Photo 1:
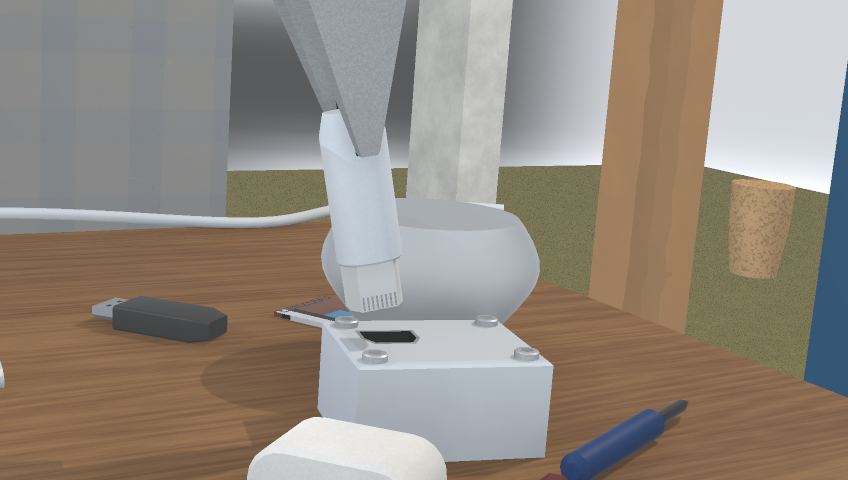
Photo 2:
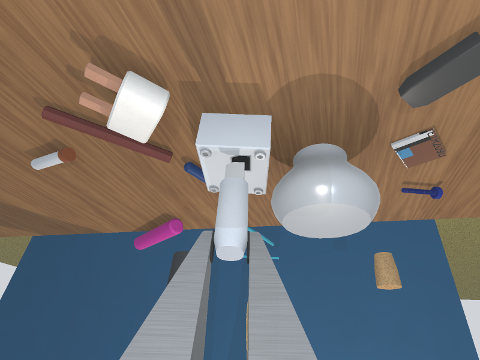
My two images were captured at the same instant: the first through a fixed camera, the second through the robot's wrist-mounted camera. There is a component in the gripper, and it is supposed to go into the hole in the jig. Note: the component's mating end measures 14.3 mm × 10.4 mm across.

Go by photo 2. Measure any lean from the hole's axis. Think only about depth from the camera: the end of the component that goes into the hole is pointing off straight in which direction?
Away from the camera
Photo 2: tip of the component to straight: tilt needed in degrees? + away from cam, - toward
-11°
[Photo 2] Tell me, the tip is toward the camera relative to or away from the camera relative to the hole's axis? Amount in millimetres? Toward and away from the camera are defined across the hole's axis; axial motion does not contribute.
Toward, 5 mm
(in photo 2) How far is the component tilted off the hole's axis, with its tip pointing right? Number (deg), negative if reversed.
-2
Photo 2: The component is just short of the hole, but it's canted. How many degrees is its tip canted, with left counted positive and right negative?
+2°
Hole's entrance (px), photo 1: (389, 336)
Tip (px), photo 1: (376, 305)
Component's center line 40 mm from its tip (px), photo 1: (355, 157)
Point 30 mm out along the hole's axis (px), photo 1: (397, 228)
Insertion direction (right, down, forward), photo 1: [-0.07, 0.98, 0.20]
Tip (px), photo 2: (235, 170)
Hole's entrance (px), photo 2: (241, 163)
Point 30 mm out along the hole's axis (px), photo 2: (236, 207)
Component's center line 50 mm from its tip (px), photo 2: (230, 248)
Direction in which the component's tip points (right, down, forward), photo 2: [0.02, -0.74, 0.67]
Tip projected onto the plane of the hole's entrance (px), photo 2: (236, 157)
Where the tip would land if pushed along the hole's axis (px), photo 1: (374, 339)
